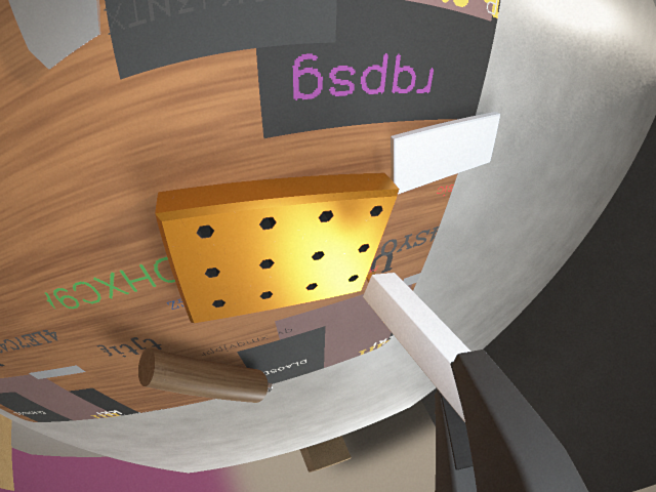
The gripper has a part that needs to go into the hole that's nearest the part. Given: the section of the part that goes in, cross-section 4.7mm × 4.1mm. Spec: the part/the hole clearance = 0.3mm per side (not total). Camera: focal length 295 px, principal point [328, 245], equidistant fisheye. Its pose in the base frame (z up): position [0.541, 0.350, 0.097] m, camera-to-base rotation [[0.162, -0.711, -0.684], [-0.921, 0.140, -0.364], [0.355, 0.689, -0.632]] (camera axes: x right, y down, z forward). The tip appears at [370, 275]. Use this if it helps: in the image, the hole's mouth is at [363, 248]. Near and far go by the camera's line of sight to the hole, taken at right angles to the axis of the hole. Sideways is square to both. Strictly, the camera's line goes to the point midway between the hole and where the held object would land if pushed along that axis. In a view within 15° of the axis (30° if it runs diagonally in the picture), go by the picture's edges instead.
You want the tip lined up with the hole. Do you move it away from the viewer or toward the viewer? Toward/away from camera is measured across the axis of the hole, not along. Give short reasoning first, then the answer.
Tip at [370, 275], hole at [363, 248]
Gap along the axis ≈ 11.0 mm
Pushed straight in, it lands at [358, 255]
Its miss has a component of 3.7 px away from the viewer
Scale that way ≈ 1.43 px/mm
Offset = 3.7 / 1.43 = 2.6 mm
=> Toward
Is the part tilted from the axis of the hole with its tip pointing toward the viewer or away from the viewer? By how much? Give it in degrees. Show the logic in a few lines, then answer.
If it were straight, the part would be seen about 60° from end-on
It's seen about 53° from end-on
Its tail end leans 60 - 53 = 7° toward the viewer, so its tip points away from the viewer
=> Away, 7°
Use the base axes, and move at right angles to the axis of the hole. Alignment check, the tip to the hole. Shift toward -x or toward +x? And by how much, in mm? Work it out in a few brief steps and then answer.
Move to the right ≈ 3.2 mm, along [0.57, -0.82, 0.00]
Move away from the viewer ≈ -2.6 mm, along [-0.82, -0.57, 0.00]
x: 3.2 × 0.57 + -2.6 × -0.82 = 4.0 mm
=> +x, 4.0 mm
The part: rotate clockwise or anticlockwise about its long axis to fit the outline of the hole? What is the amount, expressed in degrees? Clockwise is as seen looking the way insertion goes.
Can't tell exactly from this view: probably between 9° clockwise and 26° anticlockwise. I'd look again from closer, or from another side.
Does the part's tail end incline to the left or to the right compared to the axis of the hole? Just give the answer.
Right
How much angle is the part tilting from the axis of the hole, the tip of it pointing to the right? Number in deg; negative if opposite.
-9
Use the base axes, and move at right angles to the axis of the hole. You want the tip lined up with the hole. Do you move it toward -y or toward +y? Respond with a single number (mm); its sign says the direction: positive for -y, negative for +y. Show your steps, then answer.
Move to the right ≈ 3.2 mm, along [0.57, -0.82, 0.00]
Move away from the viewer ≈ -2.6 mm, along [-0.82, -0.57, 0.00]
y: 3.2 × -0.82 + -2.6 × -0.57 = -1.1 mm
=> 1.1
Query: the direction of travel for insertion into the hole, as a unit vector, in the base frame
[0.00, 0.00, -1.00]
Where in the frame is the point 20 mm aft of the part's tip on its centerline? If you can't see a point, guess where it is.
[401, 310]
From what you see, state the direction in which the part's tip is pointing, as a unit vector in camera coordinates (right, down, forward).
[-0.44, -0.52, 0.73]
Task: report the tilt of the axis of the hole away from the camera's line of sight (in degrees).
55°
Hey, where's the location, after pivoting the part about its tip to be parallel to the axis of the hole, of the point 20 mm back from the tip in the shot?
[395, 318]
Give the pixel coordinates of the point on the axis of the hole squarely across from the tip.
[376, 268]
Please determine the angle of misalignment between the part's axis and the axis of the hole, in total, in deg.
12°
